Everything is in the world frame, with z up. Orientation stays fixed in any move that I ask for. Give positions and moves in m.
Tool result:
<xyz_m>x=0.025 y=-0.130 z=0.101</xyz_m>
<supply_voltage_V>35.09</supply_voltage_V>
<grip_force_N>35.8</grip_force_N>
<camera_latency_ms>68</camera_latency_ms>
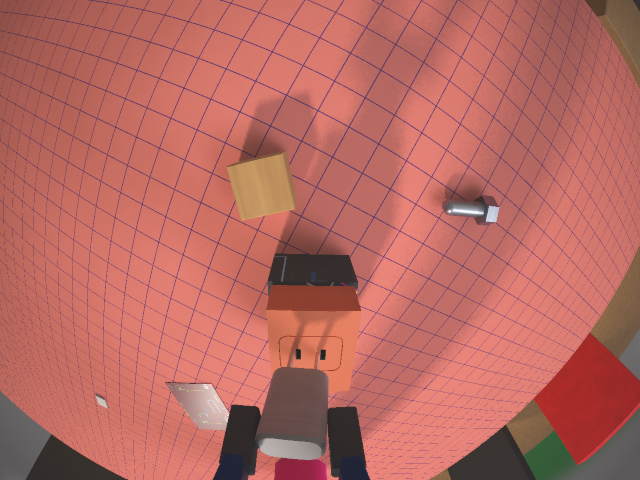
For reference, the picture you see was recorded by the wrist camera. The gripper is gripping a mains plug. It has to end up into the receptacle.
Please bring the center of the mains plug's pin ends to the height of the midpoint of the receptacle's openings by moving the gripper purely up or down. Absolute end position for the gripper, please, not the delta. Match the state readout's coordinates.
x=0.025 y=-0.130 z=0.100
